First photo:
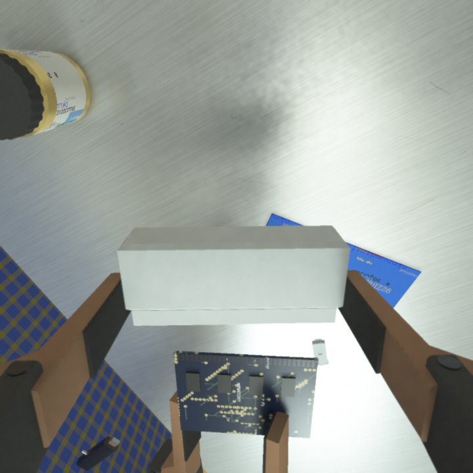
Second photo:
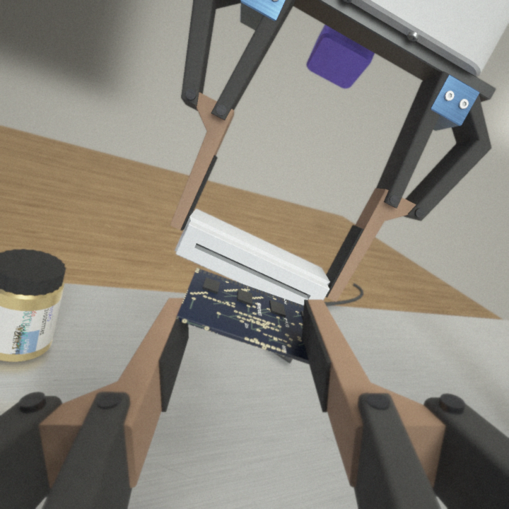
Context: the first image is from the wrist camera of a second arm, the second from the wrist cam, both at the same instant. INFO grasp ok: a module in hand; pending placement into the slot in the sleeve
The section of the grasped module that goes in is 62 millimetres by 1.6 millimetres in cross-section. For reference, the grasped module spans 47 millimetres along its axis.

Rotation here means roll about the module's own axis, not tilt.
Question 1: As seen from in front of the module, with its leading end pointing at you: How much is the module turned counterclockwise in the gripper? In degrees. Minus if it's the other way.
20

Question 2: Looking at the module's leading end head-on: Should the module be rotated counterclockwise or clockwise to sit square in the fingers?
clockwise
